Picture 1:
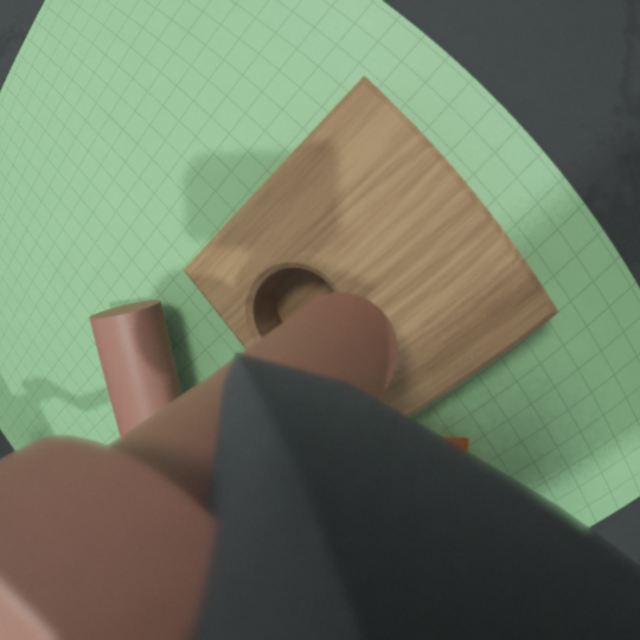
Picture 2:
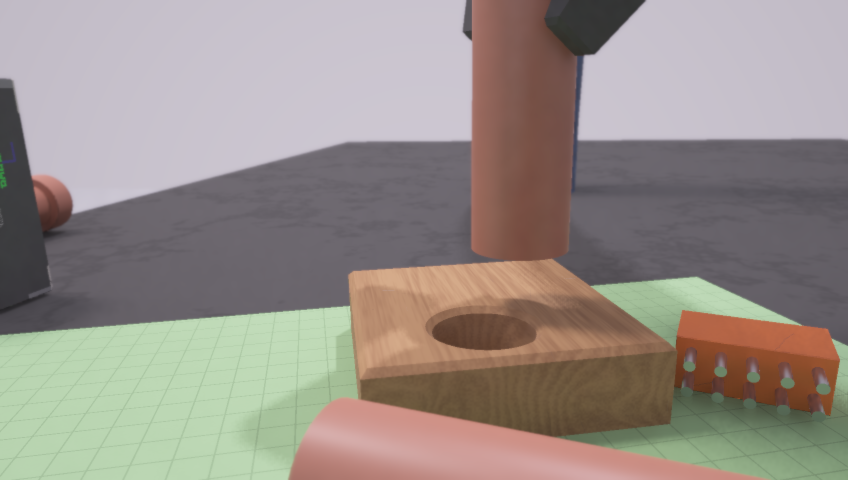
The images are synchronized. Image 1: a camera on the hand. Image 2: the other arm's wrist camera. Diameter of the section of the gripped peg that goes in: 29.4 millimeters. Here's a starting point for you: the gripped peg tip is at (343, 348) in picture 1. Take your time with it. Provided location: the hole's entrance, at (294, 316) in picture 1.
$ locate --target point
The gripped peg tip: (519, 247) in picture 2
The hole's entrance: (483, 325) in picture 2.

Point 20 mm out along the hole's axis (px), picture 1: (268, 335)
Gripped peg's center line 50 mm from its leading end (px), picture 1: (266, 439)
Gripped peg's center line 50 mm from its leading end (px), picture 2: (523, 78)
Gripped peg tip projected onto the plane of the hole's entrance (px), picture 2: (518, 305)
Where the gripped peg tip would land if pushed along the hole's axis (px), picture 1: (358, 328)

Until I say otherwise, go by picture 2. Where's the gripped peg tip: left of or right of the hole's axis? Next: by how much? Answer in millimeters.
Right, 10.1 mm

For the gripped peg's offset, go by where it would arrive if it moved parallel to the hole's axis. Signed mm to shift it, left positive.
10.1 mm

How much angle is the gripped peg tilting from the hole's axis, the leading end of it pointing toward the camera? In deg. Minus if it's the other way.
0.0
